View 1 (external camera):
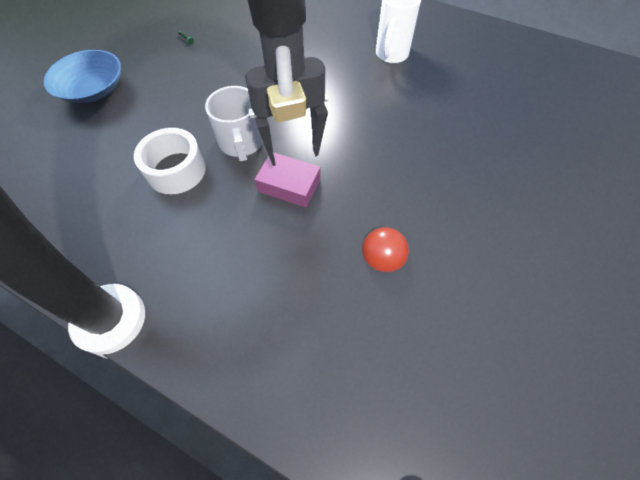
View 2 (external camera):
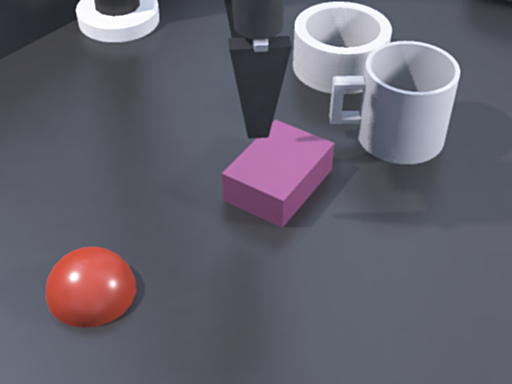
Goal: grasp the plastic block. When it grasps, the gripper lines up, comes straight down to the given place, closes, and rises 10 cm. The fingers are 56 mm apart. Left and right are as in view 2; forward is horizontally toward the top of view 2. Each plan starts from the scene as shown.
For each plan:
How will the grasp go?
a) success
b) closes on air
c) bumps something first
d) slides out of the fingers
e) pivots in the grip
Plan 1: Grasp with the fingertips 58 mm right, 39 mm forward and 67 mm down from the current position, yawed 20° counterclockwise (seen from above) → d
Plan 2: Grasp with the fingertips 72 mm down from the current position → c
